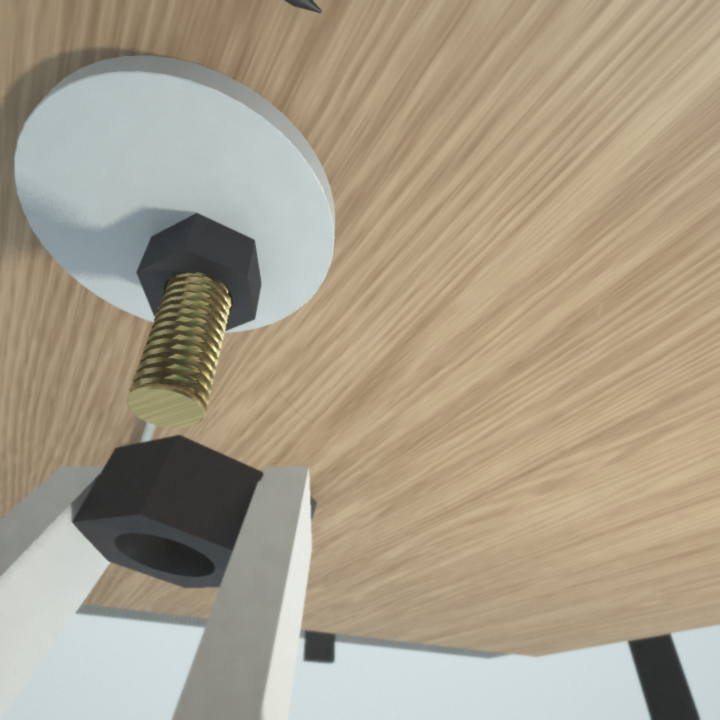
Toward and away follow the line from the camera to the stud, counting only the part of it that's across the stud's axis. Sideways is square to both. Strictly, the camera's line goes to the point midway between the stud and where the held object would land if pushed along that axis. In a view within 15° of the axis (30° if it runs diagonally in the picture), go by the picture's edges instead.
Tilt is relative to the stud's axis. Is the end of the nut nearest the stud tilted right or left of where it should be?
right

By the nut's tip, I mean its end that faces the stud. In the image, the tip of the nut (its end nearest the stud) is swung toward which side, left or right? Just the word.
right

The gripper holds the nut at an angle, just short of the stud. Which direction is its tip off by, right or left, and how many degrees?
Right, 10 degrees

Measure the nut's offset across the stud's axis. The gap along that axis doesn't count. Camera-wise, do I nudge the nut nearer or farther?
farther

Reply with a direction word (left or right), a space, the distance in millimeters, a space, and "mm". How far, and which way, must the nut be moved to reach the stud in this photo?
left 10.9 mm
